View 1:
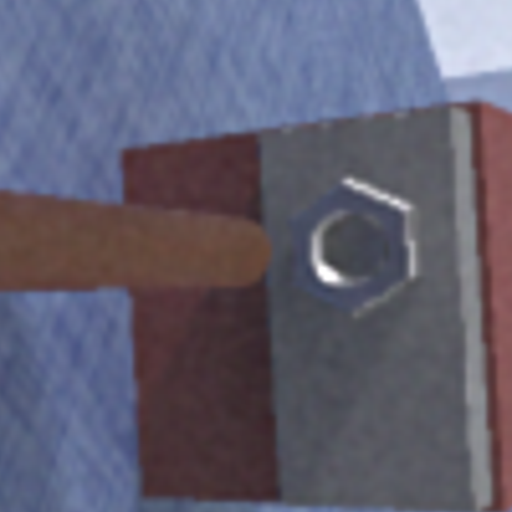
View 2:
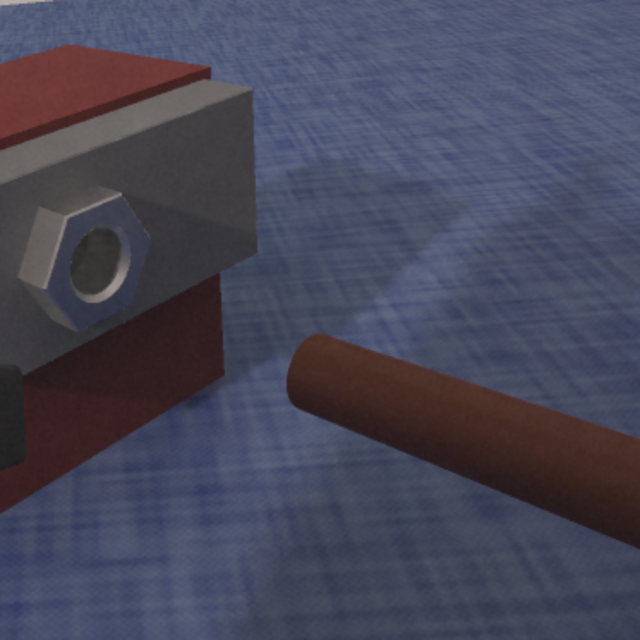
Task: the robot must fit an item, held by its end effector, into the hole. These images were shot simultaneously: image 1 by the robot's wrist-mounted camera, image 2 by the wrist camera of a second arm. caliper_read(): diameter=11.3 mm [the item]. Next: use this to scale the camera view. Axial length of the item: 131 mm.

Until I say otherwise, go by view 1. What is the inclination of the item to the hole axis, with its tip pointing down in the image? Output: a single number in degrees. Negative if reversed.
+1
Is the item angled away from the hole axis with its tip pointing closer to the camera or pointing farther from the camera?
farther
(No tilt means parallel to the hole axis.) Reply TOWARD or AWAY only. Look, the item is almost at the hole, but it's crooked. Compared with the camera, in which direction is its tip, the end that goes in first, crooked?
AWAY
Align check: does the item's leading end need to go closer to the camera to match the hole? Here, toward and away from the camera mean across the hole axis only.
yes
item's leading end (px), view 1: (236, 252)
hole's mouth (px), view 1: (349, 247)
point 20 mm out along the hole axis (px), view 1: (313, 247)
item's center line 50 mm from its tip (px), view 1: (107, 246)
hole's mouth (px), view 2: (100, 263)
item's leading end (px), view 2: (311, 371)
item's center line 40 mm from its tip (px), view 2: (603, 479)
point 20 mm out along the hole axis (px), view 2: (185, 297)
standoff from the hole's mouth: 44.0 mm
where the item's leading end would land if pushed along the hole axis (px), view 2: (105, 284)
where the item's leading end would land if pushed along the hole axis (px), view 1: (326, 251)
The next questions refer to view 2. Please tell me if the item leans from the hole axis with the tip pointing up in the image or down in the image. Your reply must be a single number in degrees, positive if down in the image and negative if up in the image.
+2
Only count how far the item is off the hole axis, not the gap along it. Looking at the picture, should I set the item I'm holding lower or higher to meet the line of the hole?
higher
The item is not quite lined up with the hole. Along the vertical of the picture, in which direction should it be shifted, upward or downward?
Upward
